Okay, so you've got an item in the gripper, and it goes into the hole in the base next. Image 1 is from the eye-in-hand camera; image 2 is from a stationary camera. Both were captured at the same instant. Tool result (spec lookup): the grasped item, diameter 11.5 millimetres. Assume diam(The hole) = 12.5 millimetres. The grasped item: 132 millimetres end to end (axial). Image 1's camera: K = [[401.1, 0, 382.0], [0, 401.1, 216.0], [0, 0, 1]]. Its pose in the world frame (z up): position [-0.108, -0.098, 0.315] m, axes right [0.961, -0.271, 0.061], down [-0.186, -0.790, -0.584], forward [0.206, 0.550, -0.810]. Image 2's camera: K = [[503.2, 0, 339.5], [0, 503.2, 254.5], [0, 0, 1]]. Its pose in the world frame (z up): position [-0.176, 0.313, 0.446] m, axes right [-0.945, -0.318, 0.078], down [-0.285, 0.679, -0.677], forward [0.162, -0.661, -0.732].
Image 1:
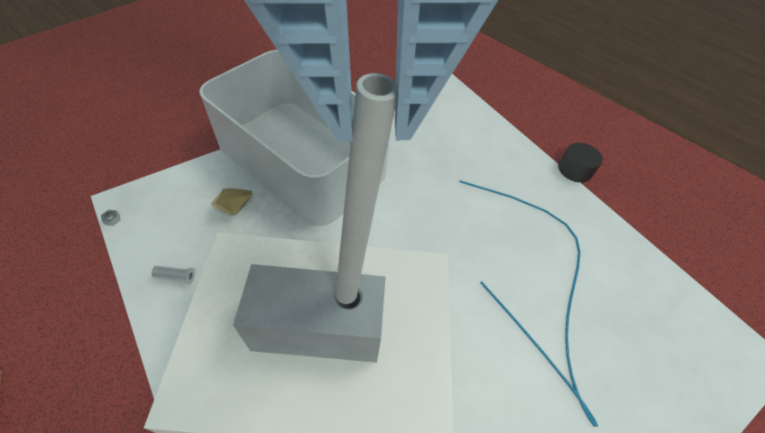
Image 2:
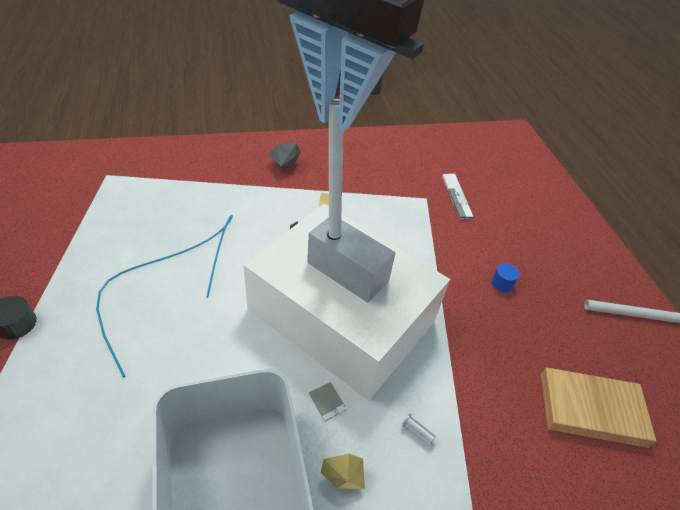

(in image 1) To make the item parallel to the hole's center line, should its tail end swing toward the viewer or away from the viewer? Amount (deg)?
1 degree away
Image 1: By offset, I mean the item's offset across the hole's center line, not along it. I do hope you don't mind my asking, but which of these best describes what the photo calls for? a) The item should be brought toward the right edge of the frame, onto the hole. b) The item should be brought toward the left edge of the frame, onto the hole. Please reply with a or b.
a
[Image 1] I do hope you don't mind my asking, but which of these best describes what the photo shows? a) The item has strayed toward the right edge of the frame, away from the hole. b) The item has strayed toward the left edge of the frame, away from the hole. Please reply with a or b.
b
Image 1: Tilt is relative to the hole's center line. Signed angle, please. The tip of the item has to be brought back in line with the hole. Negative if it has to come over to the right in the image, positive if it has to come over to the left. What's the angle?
-4°
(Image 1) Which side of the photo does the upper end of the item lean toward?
The right.
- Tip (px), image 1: [346, 293]
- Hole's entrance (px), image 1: [348, 296]
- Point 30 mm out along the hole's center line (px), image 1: [348, 270]
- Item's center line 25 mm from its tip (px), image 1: [349, 271]
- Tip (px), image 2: [334, 234]
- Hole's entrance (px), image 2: [333, 234]
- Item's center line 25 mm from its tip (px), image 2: [335, 213]
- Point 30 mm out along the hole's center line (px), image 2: [336, 210]
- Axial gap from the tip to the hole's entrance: 2.1 mm
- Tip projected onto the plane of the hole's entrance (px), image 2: [334, 235]
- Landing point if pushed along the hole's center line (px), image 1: [346, 295]
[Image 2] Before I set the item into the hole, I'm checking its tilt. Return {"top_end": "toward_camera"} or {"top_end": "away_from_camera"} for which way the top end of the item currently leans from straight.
{"top_end": "away_from_camera"}
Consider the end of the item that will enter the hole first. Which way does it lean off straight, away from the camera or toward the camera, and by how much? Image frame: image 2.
Toward the camera, 2°
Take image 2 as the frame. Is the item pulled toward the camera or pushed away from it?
pulled
